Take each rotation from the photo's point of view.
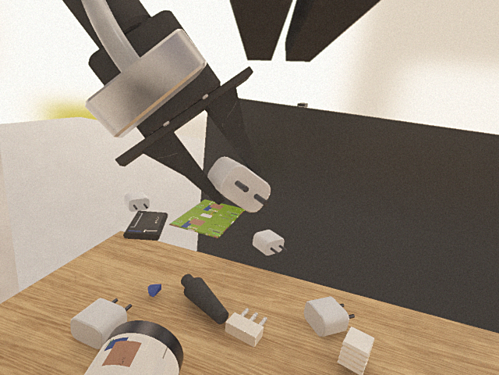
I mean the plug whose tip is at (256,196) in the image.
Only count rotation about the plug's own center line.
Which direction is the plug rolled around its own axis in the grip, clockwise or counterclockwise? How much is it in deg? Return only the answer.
19° counterclockwise
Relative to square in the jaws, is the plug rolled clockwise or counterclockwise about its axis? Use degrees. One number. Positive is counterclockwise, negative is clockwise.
+19
